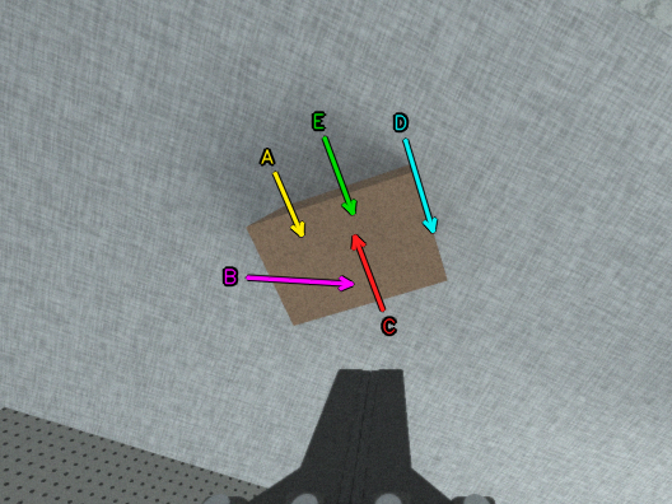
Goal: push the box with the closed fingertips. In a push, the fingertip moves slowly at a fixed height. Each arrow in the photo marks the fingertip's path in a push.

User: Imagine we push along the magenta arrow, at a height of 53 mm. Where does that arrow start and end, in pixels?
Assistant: From (248, 277) to (351, 284)

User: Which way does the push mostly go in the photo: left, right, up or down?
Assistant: right

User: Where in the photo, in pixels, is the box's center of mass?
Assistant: (356, 239)

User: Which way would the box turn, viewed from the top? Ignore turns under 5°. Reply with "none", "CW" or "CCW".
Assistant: CCW
